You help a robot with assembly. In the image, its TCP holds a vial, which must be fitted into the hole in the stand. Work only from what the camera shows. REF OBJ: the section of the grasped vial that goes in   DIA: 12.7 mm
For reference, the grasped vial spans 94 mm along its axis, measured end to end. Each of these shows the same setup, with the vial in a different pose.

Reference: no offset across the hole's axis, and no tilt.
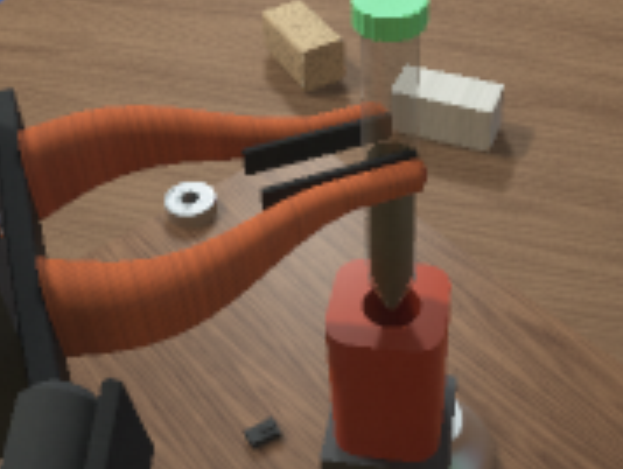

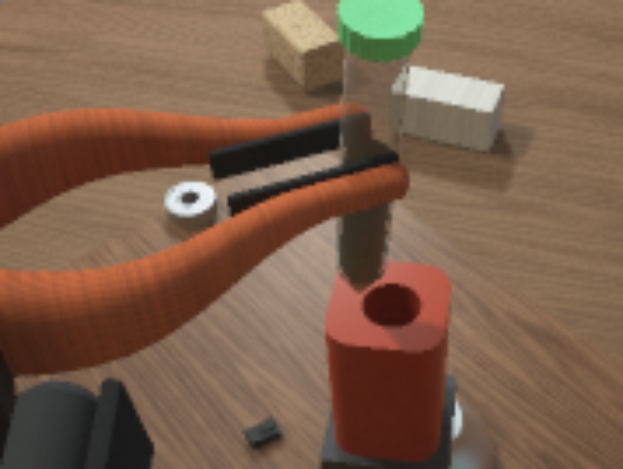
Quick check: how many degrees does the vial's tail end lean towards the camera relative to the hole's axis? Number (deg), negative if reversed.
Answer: +10.1
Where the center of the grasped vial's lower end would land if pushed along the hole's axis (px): (360, 315)
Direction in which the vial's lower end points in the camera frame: [-0.09, 0.68, 0.72]

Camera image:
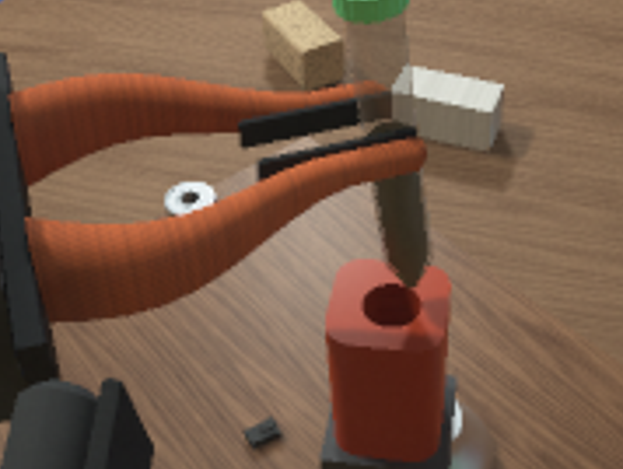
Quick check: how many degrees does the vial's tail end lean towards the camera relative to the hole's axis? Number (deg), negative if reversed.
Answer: +2.0
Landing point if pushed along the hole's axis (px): (412, 299)
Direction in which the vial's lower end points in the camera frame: [0.09, 0.78, 0.62]

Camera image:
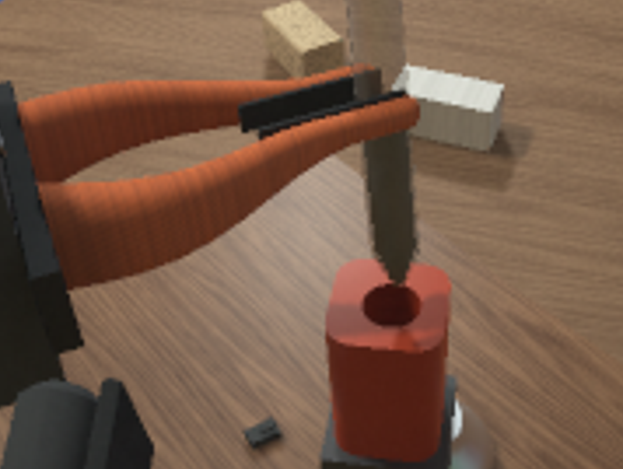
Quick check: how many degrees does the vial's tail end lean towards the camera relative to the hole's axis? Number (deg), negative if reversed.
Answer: -11.2
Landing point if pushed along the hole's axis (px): (398, 303)
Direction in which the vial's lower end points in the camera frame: [0.06, 0.90, 0.43]

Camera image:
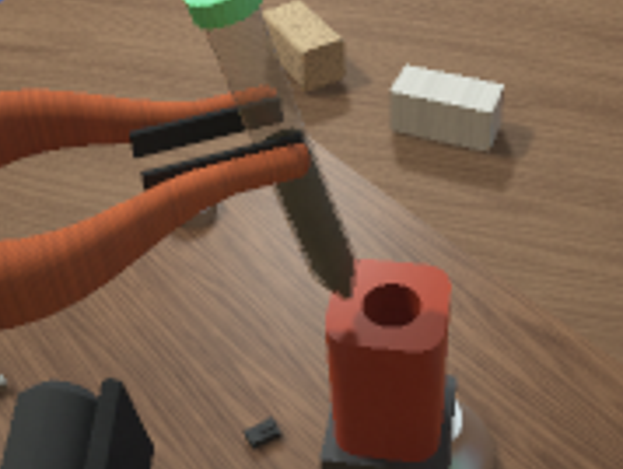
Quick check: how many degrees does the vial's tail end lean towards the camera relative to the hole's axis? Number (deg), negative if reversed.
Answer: -2.8
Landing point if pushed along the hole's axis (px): (348, 311)
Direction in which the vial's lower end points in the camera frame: [0.24, 0.80, 0.56]

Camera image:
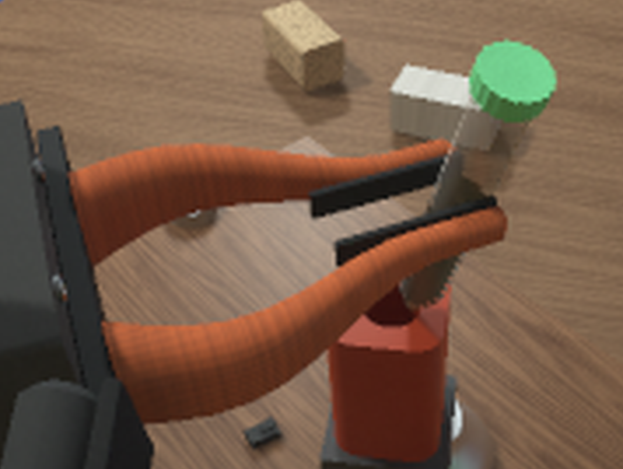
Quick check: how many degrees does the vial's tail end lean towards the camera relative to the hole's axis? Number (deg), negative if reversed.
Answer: +13.1
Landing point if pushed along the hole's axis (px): (412, 309)
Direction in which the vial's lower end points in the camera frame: [-0.22, 0.63, 0.74]

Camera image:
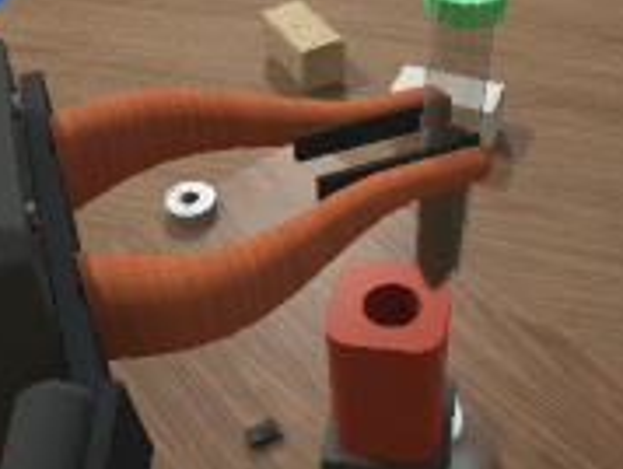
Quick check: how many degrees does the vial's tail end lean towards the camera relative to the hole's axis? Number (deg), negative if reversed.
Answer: +4.8
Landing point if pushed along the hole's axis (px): (433, 316)
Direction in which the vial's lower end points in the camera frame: [-0.06, 0.75, 0.66]

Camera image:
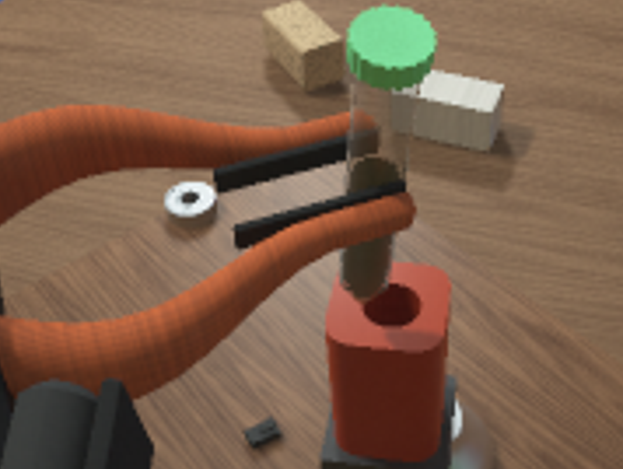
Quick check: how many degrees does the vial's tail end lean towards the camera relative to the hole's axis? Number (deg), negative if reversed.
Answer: +12.4
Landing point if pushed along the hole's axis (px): (362, 324)
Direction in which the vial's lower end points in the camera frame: [-0.11, 0.65, 0.75]
